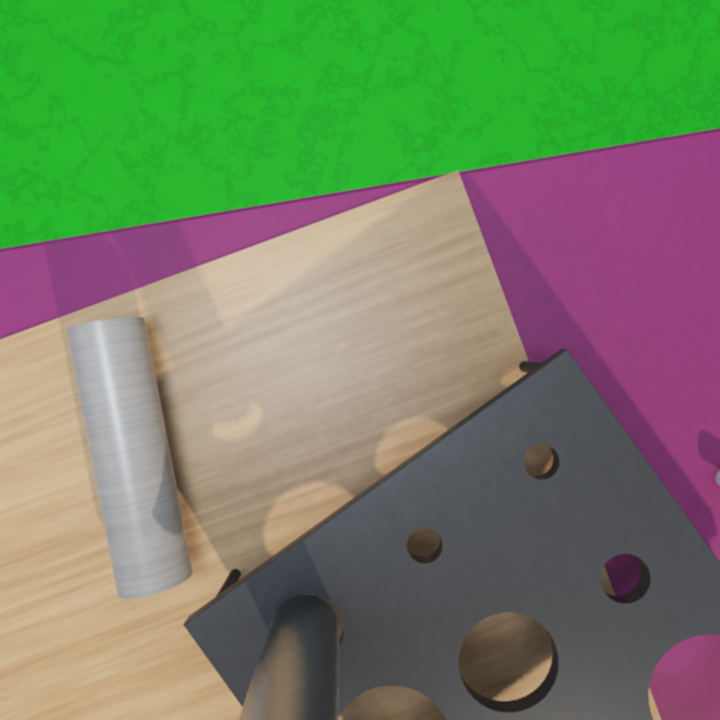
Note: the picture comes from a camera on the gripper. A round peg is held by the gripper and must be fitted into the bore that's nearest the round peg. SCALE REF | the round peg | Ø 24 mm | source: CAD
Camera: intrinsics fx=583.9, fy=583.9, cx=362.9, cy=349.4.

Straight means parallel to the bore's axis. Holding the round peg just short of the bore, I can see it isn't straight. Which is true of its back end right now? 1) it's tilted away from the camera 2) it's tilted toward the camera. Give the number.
2

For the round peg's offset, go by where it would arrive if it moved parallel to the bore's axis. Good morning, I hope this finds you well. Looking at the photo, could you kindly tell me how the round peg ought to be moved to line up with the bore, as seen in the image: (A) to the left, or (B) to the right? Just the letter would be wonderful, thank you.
B

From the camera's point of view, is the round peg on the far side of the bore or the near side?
The near side
